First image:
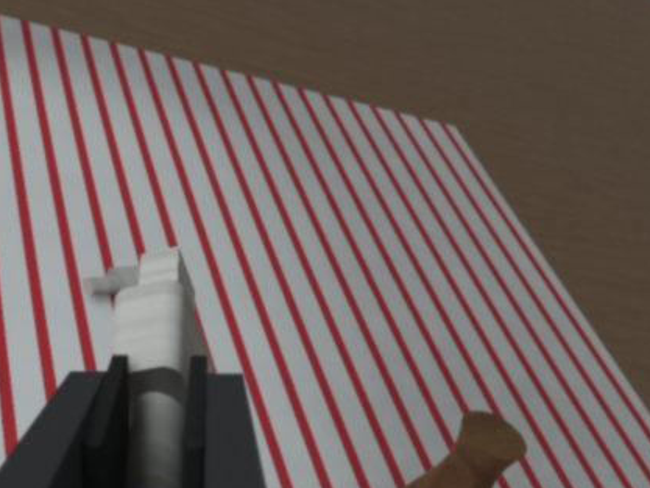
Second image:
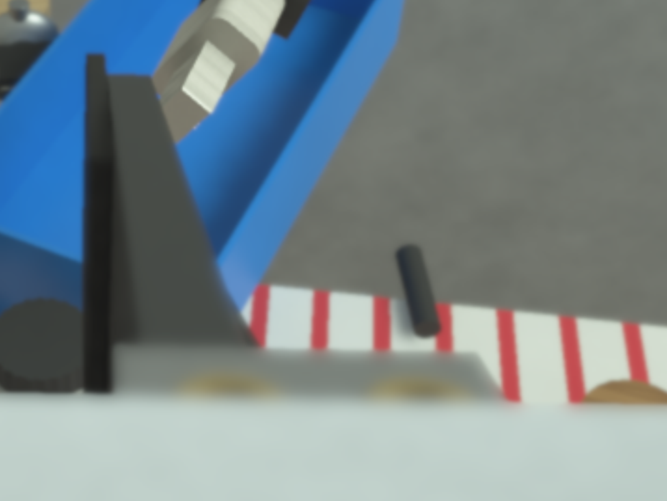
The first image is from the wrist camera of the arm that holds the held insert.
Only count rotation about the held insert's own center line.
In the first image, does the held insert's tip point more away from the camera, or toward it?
Away
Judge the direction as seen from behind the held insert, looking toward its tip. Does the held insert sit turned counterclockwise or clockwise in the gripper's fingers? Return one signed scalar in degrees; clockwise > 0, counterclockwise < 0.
-16
